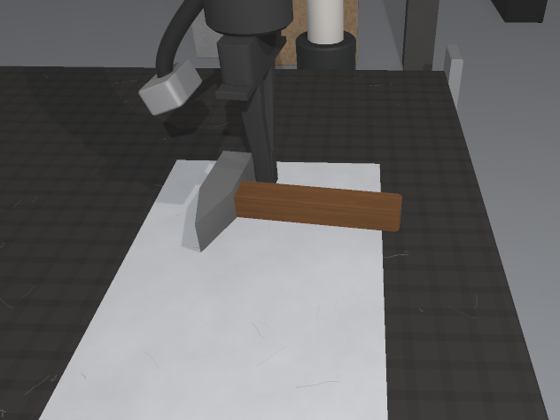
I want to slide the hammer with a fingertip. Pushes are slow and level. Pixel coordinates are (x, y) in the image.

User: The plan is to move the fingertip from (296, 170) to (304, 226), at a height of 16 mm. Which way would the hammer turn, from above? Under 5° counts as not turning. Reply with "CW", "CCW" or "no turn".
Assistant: CW
